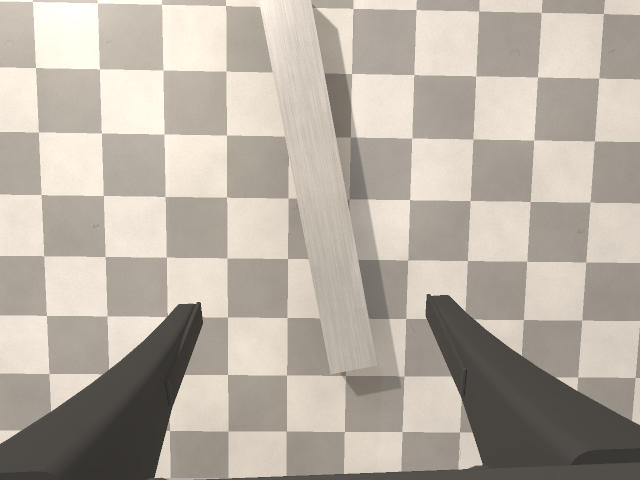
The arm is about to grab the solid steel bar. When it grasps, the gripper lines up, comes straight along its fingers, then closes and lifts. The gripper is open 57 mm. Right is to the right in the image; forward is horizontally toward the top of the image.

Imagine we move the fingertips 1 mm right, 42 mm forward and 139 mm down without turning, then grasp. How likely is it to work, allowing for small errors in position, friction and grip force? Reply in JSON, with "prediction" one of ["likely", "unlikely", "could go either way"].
{"prediction": "could go either way"}
